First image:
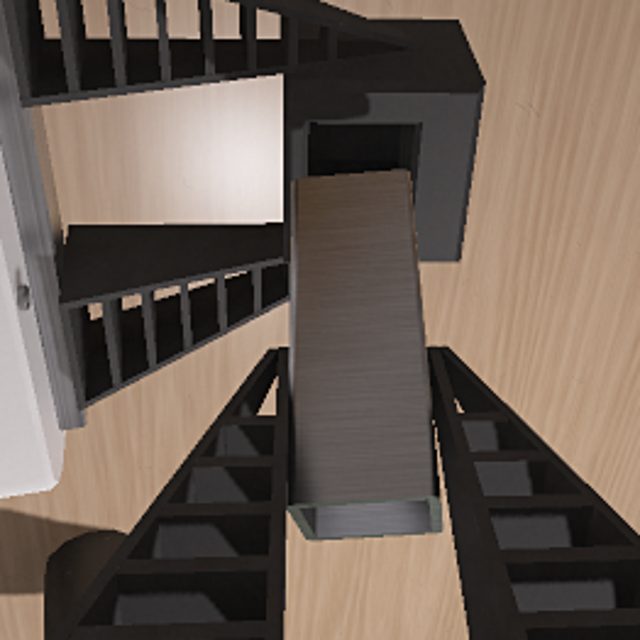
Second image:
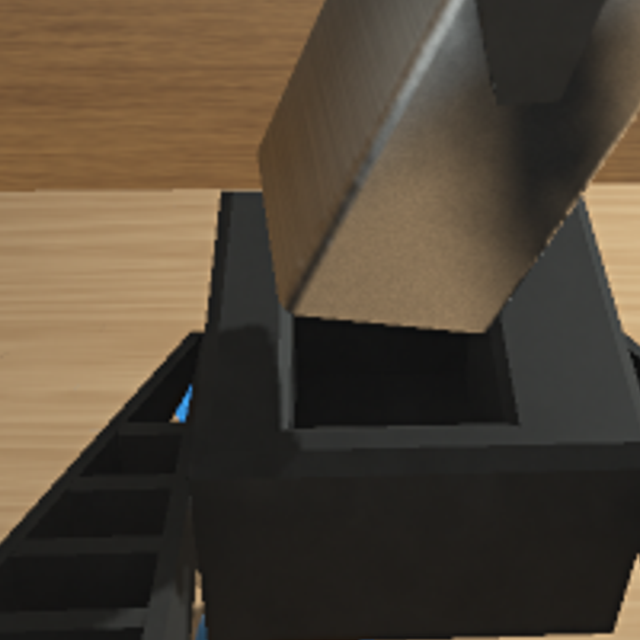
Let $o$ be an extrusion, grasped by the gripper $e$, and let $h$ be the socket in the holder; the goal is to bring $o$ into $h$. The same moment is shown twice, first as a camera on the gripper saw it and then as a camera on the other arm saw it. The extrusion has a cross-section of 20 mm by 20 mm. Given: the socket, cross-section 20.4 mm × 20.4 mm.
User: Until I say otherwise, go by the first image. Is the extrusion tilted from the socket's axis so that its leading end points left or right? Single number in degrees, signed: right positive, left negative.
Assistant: 3
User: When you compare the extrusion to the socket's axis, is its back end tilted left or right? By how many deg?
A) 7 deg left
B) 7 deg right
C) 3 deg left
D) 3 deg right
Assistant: C
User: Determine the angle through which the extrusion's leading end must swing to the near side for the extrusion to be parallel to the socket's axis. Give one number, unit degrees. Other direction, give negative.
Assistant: -20
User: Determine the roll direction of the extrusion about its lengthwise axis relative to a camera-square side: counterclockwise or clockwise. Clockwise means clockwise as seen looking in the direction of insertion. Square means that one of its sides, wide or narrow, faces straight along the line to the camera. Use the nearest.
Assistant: Counterclockwise
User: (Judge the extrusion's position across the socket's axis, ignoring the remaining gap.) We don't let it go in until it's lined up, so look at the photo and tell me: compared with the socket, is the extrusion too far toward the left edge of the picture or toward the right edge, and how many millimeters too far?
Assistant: Toward the left edge, 1.4 mm
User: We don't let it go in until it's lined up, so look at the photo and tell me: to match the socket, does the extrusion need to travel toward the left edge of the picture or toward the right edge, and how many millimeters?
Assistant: Toward the right edge, 1.4 mm
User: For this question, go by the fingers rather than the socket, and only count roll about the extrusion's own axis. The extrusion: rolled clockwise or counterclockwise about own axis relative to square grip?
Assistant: Counterclockwise
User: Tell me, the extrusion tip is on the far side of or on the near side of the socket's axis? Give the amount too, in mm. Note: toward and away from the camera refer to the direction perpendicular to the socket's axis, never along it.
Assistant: Near side, 2.9 mm
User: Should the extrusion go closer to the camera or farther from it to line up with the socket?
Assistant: Farther
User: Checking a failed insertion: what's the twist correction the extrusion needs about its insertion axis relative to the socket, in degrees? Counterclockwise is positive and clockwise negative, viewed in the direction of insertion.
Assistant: -9°
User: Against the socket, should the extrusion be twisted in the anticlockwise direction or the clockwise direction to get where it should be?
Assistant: clockwise
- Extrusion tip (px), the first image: (356, 206)
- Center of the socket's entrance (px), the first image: (360, 171)
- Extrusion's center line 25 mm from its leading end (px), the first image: (361, 340)
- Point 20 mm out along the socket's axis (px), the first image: (367, 234)
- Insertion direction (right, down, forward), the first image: [-0.05, -0.50, 0.86]
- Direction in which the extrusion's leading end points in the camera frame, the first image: [-0.03, -0.77, 0.63]
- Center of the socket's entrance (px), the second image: (391, 331)
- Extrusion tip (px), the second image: (370, 235)
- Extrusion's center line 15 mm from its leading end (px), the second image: (437, 115)
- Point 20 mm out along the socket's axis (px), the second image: (400, 184)
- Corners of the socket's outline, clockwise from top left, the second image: (293, 258), (479, 255), (505, 416), (288, 420)
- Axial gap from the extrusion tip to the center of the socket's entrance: 15.5 mm
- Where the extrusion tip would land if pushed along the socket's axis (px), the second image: (366, 346)
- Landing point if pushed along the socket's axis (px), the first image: (351, 159)
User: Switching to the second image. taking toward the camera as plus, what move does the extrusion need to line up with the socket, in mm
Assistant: -2.0 mm
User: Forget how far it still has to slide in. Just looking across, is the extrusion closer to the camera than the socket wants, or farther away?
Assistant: closer
